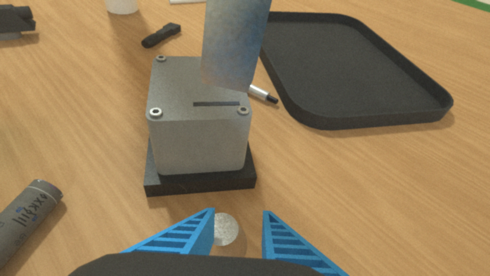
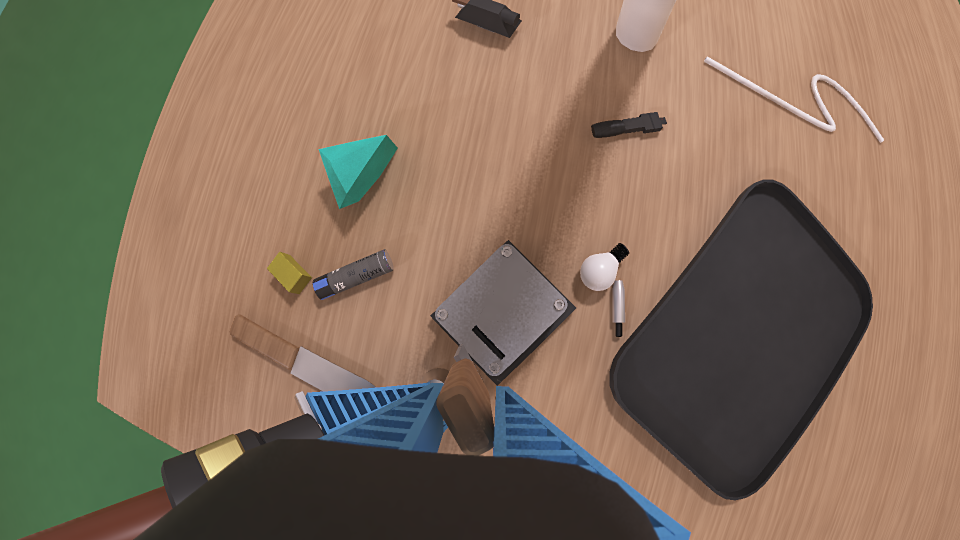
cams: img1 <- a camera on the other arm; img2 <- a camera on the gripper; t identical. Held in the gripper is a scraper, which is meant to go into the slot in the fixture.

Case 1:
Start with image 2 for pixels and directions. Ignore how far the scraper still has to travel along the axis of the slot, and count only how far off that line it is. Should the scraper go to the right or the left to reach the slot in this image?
The right

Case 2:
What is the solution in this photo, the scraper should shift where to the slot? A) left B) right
B

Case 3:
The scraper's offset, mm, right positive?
-8.5 mm

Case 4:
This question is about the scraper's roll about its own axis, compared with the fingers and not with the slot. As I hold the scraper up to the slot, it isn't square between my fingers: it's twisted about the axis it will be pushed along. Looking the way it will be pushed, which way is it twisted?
Counterclockwise

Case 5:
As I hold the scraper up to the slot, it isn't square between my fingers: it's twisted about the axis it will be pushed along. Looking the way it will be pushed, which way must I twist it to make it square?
Clockwise

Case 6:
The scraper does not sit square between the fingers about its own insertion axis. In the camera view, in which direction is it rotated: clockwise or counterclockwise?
Counterclockwise

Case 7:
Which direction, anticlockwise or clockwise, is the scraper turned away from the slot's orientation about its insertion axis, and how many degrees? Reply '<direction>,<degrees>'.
clockwise,16

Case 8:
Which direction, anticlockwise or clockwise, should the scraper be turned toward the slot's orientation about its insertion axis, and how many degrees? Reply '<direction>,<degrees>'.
anticlockwise,16

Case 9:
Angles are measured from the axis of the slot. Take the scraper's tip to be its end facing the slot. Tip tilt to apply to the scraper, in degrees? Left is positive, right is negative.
-5°

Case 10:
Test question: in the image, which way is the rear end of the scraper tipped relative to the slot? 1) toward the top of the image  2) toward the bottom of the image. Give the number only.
2

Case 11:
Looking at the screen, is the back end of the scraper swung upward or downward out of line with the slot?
downward

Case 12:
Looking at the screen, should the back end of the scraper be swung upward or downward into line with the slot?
upward

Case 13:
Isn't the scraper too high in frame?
No

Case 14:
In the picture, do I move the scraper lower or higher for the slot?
Move it higher in the picture.

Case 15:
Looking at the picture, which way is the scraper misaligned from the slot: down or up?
Down
